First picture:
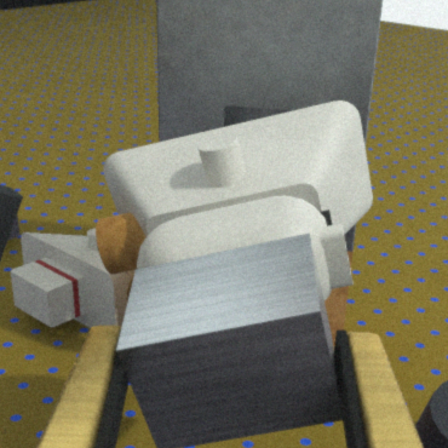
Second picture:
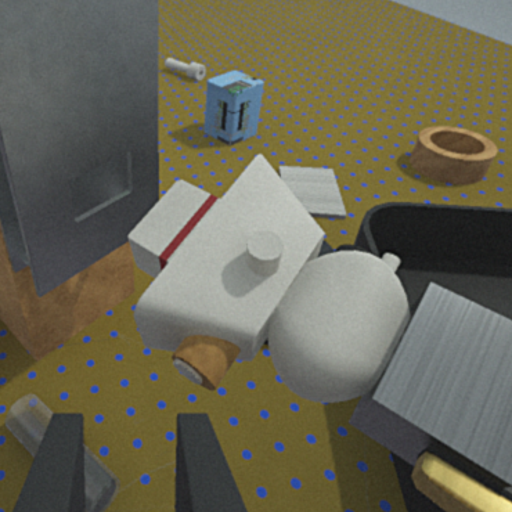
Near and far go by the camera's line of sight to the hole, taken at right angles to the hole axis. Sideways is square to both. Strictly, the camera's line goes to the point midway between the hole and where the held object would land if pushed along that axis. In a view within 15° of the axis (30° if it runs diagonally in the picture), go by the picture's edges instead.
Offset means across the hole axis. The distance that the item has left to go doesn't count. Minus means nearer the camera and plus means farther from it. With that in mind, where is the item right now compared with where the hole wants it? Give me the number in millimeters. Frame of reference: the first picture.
-2.2 mm

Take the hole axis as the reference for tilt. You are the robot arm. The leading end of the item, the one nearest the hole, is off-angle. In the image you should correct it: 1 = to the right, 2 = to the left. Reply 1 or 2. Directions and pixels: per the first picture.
1

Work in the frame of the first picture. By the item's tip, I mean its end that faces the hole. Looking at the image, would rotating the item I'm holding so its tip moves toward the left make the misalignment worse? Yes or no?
Yes

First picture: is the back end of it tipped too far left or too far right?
right

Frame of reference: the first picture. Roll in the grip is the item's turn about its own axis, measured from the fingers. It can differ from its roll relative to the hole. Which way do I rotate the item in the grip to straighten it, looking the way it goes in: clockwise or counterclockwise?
clockwise

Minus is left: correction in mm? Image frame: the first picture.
4.6 mm

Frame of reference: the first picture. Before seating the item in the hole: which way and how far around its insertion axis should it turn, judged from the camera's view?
clockwise 15°

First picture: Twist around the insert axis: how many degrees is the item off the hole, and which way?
15°, counterclockwise

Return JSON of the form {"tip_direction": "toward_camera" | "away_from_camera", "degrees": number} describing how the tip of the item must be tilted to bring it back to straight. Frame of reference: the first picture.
{"tip_direction": "away_from_camera", "degrees": 2}

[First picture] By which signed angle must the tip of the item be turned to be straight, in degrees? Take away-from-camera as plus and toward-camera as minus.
+2°

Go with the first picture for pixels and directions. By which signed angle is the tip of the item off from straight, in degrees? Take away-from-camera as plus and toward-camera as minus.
-2°
